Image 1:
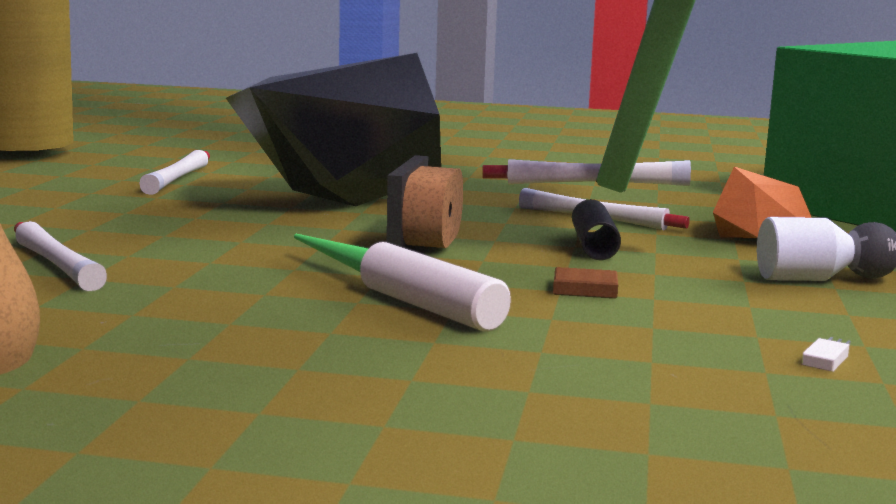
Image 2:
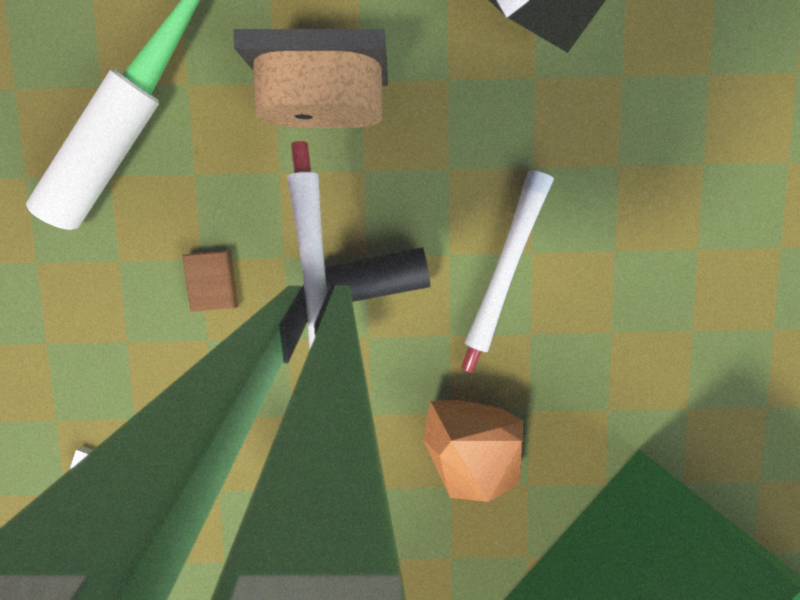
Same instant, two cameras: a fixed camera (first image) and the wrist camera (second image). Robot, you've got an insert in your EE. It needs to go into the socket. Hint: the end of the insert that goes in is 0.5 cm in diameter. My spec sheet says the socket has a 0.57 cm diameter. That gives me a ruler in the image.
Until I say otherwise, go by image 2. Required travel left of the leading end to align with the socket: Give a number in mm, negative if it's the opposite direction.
-2
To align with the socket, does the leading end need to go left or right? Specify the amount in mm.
right, 2 mm
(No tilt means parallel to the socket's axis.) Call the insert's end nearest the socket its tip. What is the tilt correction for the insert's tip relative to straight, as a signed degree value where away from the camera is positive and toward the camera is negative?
-4°
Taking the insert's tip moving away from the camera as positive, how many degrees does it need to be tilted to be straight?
-4°
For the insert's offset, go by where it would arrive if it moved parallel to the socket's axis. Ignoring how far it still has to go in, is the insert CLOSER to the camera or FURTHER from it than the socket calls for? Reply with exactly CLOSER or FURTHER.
CLOSER
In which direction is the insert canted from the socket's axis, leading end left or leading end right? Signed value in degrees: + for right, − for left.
-5
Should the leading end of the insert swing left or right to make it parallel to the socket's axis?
right
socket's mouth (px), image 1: [450, 209]
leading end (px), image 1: [482, 171]
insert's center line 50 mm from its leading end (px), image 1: [619, 172]
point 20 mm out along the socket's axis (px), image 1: [503, 213]
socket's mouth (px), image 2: [303, 116]
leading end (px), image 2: [299, 143]
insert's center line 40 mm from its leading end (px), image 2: [314, 278]
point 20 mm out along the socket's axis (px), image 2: [305, 180]
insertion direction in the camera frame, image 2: [0.00, -0.99, -0.13]
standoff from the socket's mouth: 11 mm
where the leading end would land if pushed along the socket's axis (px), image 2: [298, 102]
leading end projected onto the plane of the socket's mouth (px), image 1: [452, 169]
